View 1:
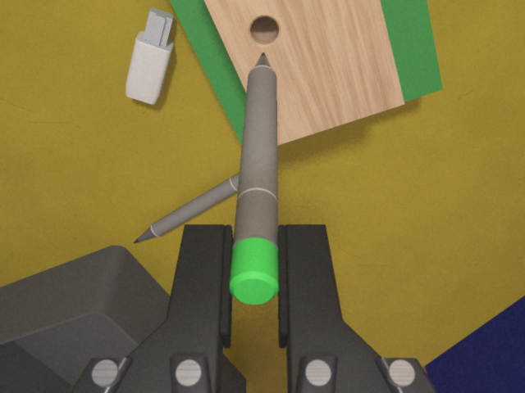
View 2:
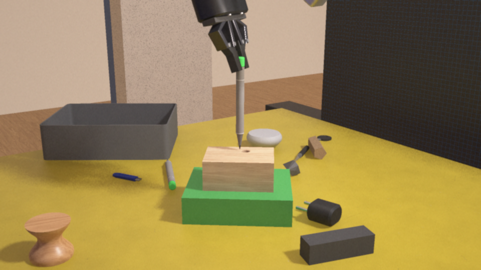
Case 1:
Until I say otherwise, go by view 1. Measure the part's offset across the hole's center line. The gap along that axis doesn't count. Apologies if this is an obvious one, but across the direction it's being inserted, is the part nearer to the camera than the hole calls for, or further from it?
further
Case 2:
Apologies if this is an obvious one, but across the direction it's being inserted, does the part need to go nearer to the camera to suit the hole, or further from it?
nearer
